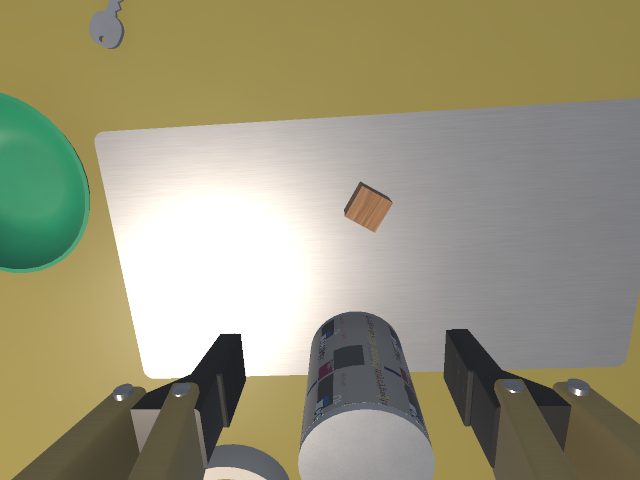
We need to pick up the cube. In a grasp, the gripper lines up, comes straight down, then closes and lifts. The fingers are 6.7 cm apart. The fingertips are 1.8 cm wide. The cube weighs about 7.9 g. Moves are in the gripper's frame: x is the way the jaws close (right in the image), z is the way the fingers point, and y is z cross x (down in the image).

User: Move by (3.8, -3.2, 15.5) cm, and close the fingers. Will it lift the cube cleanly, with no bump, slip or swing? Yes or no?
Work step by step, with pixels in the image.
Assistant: Open fingertips: (344, 189) and (440, 186)
Their height above the table: 0.8 cm
Way in: clear.
The fingers overlap it by 1.6 cm from their tips.
They meet a corner or a slope.
That's too steep for friction to hold.
Answer: No

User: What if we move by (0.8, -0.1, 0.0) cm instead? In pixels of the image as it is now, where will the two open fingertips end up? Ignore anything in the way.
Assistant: (265, 353) and (467, 350)

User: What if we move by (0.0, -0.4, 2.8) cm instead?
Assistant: (258, 308) and (425, 305)
